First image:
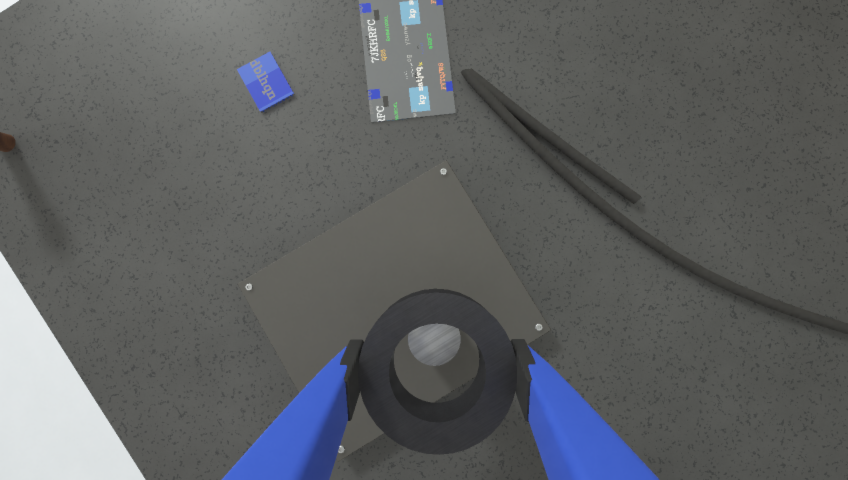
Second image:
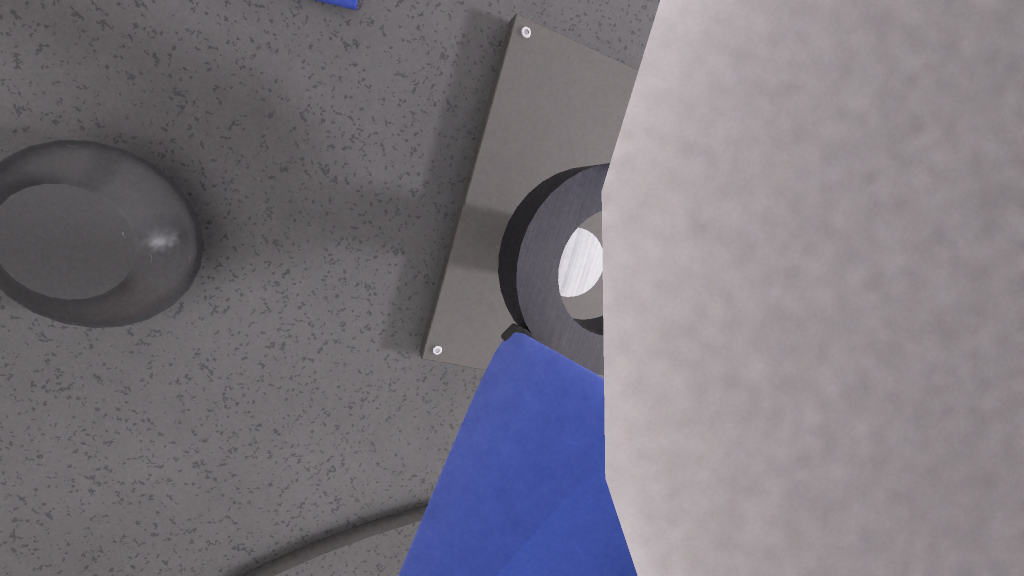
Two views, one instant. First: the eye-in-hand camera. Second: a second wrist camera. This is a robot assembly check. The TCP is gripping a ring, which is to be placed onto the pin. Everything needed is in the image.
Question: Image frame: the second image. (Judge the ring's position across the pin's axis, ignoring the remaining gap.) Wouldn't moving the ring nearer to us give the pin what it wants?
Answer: No
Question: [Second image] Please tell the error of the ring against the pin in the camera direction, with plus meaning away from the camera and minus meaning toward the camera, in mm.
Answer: -4.2 mm
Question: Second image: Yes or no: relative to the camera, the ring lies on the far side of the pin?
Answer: No
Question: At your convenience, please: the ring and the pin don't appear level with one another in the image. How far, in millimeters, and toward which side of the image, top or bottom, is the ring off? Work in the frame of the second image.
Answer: Toward the top, 1.7 mm
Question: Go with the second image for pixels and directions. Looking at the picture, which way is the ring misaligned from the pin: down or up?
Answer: Up
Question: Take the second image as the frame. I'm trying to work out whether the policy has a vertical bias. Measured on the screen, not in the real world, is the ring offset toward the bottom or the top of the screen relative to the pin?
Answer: Top
